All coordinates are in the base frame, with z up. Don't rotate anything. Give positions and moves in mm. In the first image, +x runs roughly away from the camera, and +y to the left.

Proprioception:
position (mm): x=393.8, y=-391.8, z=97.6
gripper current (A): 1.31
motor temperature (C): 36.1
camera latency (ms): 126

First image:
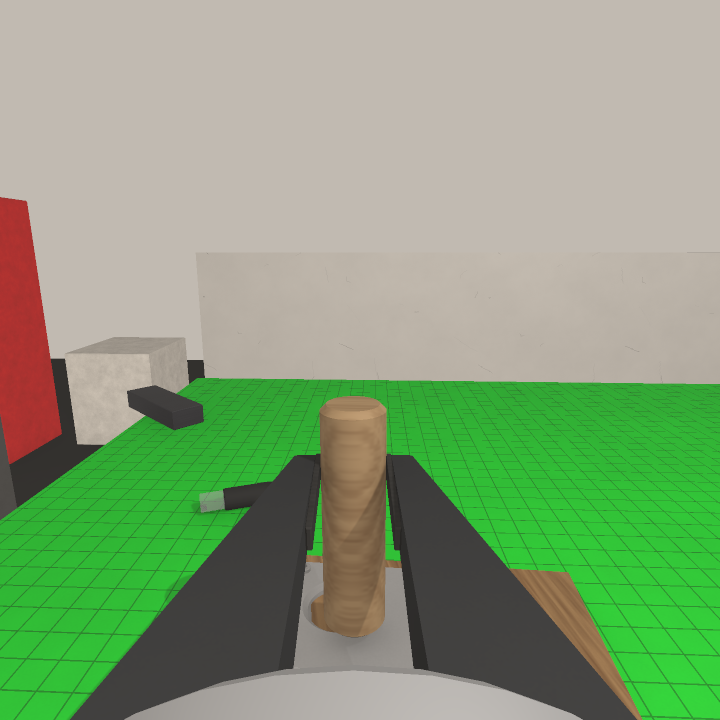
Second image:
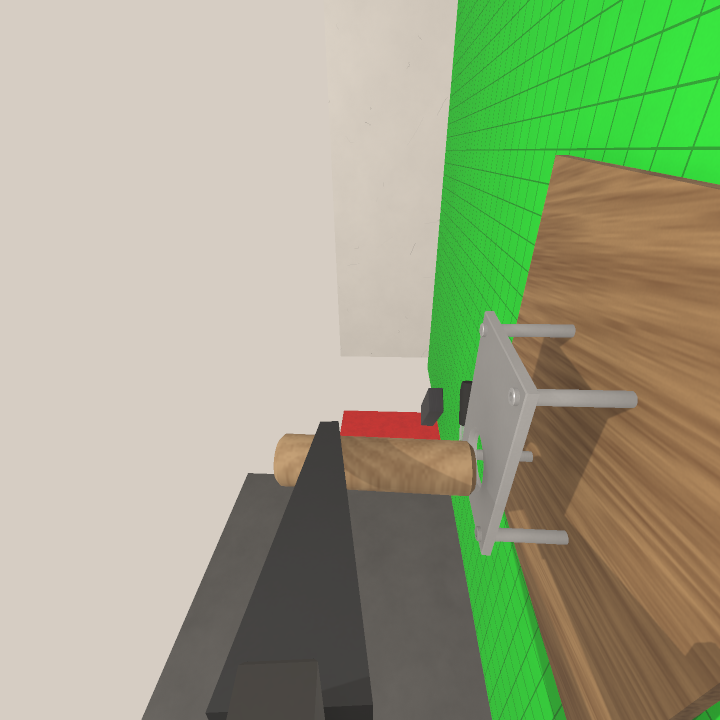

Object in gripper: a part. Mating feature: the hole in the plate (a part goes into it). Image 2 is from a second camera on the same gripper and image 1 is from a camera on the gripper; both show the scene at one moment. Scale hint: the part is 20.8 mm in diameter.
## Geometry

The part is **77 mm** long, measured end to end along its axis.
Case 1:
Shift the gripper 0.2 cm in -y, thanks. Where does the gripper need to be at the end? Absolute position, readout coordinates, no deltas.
x=393.8, y=-393.8, z=97.6
